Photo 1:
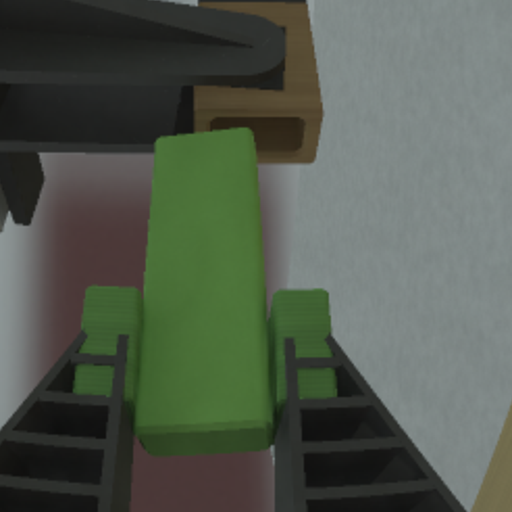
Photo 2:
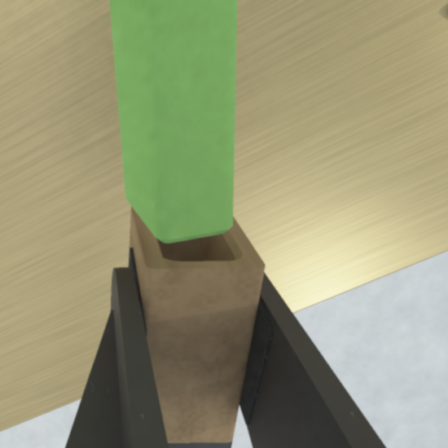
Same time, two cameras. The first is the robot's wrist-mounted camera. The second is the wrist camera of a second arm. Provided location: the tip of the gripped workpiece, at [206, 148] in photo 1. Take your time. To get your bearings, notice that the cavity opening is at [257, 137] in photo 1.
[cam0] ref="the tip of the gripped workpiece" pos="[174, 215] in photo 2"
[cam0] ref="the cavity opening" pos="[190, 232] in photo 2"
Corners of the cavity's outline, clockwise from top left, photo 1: [209, 119], [307, 120], [301, 154], [209, 154]
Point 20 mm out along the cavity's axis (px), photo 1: [260, 205]
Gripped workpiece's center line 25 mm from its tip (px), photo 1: [206, 233]
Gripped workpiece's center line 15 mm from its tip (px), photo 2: [171, 121]
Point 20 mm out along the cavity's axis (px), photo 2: [202, 123]
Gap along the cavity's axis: 8 mm
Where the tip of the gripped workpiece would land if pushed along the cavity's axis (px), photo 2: [170, 260]
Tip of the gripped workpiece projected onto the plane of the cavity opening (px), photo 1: [207, 121]

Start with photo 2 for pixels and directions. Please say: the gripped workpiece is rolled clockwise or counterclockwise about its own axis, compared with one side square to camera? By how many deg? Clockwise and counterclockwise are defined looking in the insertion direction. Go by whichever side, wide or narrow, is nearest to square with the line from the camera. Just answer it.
17.4° counterclockwise

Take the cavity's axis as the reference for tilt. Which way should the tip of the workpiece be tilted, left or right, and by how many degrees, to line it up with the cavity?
Left, 6.7 degrees

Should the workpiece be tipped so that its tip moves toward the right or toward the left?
Its tip should move toward the left.

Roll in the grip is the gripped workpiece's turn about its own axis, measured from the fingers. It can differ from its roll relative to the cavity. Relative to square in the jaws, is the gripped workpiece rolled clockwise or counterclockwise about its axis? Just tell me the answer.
Counterclockwise

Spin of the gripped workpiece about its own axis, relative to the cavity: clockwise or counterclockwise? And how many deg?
9.3° counterclockwise

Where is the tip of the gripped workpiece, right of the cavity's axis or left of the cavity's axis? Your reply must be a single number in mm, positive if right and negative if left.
-3

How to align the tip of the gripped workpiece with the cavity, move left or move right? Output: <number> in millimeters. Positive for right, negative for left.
3

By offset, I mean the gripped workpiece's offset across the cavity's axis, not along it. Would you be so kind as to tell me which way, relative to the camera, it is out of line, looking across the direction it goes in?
Toward the camera

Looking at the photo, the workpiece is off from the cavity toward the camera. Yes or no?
Yes
